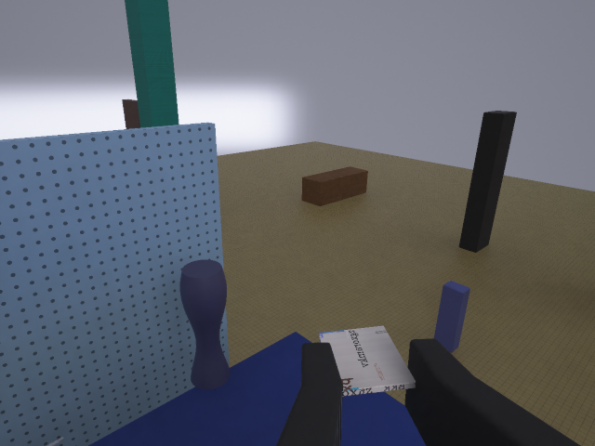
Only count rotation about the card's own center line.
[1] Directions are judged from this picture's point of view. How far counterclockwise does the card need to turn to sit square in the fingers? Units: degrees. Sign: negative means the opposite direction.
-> -5
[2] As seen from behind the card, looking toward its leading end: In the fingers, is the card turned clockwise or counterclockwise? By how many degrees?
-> 5° counterclockwise
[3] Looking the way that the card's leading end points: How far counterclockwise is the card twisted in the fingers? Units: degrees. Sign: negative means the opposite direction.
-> +5
